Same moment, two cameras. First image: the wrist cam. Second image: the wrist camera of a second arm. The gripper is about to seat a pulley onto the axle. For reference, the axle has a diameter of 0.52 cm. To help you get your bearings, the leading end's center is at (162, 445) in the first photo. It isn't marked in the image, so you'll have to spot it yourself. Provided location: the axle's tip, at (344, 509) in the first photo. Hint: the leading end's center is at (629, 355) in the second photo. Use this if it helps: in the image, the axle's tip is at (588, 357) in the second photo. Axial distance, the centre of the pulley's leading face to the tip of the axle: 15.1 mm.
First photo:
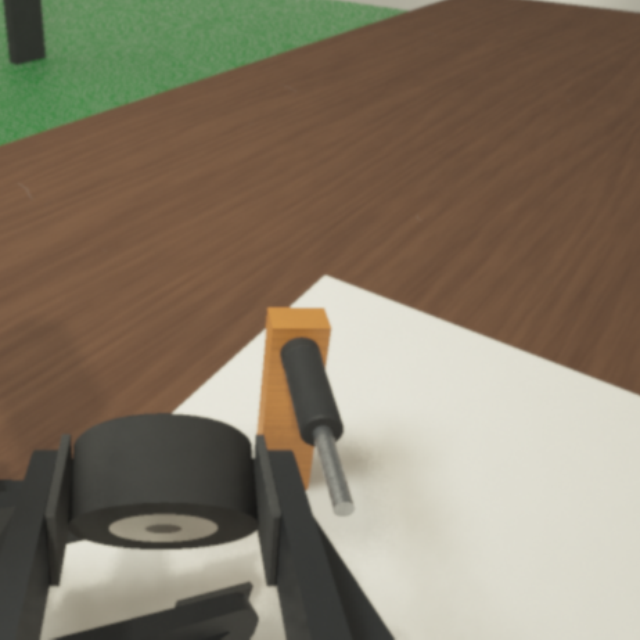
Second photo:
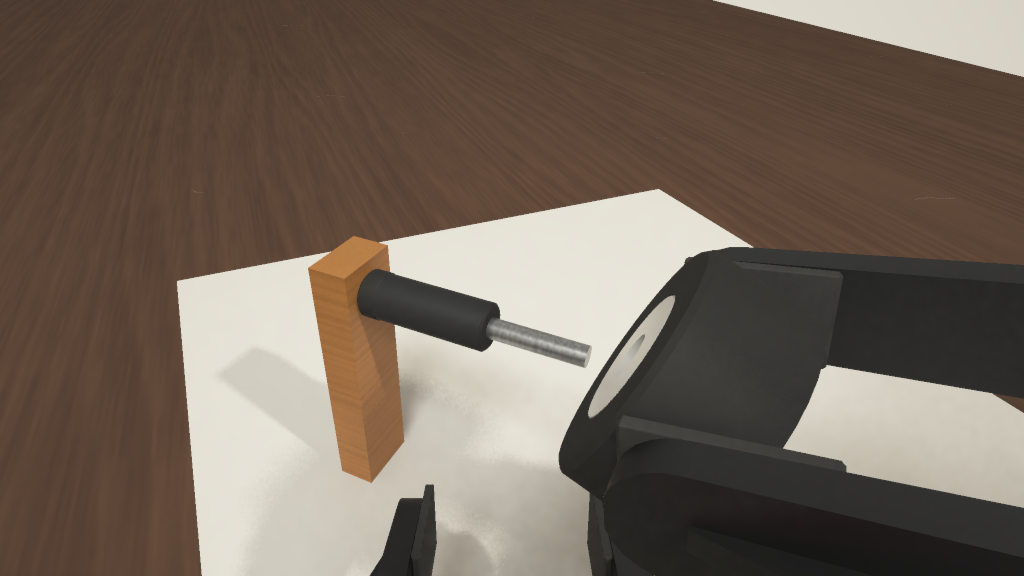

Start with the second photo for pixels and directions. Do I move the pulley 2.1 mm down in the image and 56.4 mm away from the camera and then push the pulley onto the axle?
No. Swing the pulley's rear end 18° up in the image and 16° towards the camera, pivoting on its leading end. Then make that move, and push it straight on.
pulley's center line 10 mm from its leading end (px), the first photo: (163, 500)
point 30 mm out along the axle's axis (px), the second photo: (727, 398)
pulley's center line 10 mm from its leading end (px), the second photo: (696, 401)
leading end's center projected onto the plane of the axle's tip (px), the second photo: (519, 323)
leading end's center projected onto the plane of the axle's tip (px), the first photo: (162, 389)
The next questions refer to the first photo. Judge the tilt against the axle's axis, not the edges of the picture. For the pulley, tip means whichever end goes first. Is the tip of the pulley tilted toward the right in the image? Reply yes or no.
yes
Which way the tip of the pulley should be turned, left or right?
It should be turned to the left.
